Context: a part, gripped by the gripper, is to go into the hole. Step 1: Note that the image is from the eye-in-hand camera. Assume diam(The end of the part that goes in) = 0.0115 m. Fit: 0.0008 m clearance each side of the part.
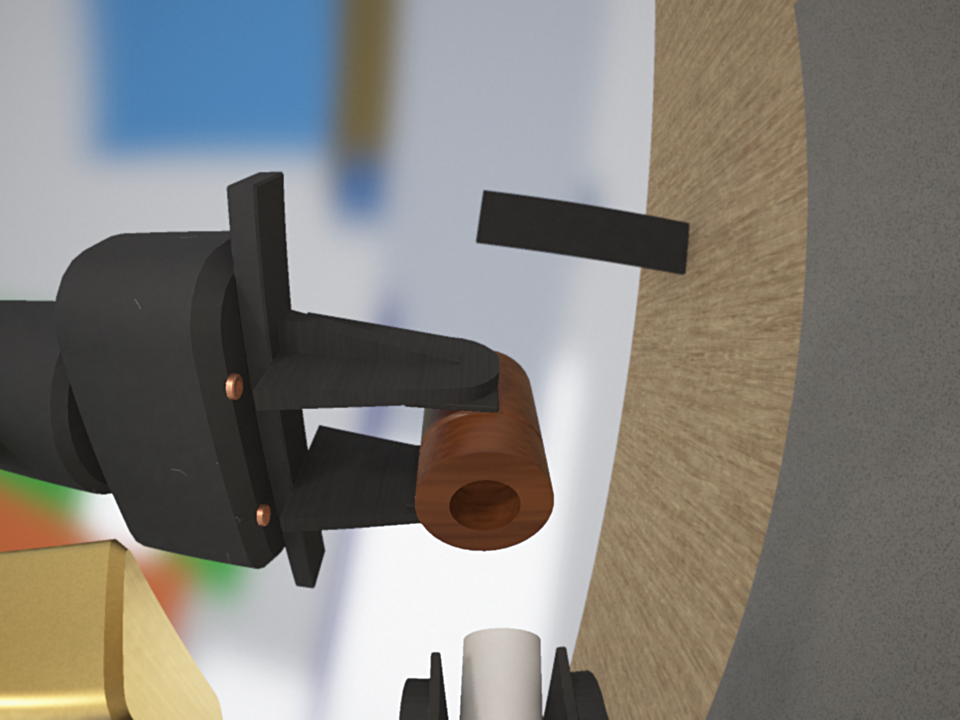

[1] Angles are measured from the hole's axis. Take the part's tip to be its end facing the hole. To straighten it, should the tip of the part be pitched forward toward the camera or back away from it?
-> The tip should be pitched back away from the camera.
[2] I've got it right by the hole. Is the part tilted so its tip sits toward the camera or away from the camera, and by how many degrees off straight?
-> Tip toward the camera, 10°
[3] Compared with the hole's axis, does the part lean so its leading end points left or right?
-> Right
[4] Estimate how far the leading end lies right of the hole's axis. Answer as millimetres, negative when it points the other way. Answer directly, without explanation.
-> 1.4
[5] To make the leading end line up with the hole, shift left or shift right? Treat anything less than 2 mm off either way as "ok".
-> ok
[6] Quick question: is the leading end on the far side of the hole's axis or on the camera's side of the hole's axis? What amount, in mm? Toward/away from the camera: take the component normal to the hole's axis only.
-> Far side, 1.3 mm
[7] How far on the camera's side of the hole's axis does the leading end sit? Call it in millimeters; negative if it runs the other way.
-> -1.3
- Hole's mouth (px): [485, 506]
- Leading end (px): [501, 641]
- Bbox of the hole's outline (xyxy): [449, 480, 520, 530]
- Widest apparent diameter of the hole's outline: 71 px
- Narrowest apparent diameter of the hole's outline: 50 px
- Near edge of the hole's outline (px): [483, 480]
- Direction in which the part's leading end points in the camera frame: [0.03, -0.63, 0.78]
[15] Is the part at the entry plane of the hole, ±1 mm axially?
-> No
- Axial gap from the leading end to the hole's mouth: 28.3 mm
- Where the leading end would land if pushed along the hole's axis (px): [492, 510]
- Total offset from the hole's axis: 1.8 mm
